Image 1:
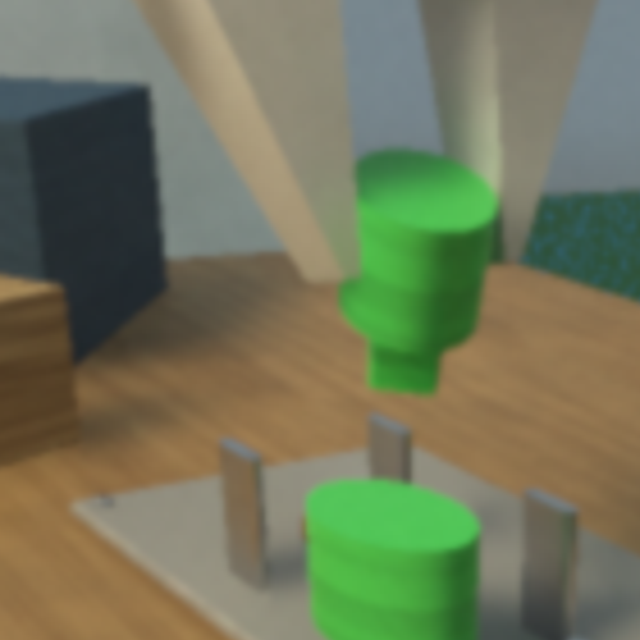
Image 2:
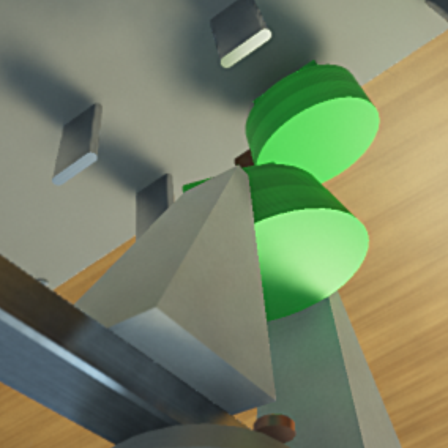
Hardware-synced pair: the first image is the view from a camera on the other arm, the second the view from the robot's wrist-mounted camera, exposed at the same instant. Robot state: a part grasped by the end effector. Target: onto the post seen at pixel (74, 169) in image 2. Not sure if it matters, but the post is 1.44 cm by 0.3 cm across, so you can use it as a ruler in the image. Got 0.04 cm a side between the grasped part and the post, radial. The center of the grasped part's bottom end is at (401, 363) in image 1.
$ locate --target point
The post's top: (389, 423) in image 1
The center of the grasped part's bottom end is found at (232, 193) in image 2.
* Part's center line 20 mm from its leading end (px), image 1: (415, 254)
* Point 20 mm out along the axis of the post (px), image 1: (387, 326)
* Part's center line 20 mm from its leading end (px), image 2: (262, 237)
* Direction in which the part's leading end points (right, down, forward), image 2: [-0.35, -0.39, 0.85]
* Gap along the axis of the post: 22.5 mm
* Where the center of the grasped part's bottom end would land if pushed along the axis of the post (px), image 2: (221, 143)
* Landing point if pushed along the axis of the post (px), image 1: (403, 485)
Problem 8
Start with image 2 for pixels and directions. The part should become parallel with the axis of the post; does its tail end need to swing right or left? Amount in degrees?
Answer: 10.4° left
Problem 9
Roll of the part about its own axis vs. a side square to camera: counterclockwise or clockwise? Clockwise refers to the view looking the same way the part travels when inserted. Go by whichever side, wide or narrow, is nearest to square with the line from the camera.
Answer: Clockwise
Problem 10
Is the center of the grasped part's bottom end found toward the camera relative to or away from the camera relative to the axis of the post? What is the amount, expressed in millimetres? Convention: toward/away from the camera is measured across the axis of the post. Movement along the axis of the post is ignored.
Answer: 7.2 mm toward
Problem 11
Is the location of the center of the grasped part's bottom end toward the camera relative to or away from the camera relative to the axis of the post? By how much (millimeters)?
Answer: 7.2 mm toward
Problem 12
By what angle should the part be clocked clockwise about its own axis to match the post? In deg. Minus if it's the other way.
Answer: -30.2
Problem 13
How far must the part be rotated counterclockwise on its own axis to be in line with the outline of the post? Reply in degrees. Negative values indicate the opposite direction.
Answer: 30.2
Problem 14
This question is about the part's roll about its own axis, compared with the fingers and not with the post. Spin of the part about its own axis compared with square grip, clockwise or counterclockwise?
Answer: Clockwise
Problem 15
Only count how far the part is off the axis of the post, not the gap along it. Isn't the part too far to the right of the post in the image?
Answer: Yes
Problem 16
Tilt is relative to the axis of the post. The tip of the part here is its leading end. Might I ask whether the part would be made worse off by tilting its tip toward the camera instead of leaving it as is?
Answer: No
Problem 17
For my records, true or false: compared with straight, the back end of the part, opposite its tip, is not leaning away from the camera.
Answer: True
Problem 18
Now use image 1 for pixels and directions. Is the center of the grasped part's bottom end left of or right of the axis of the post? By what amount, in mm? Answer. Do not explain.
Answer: 2.4 mm right
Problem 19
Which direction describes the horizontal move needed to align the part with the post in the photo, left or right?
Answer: Left
